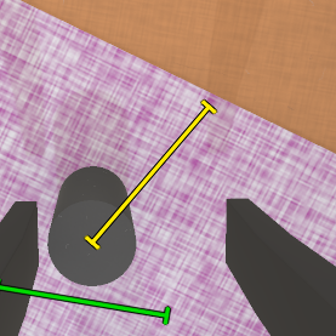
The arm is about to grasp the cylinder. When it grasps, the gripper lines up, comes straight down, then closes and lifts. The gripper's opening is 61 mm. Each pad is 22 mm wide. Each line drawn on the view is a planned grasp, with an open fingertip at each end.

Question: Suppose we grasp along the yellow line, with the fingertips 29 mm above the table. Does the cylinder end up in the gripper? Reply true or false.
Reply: false
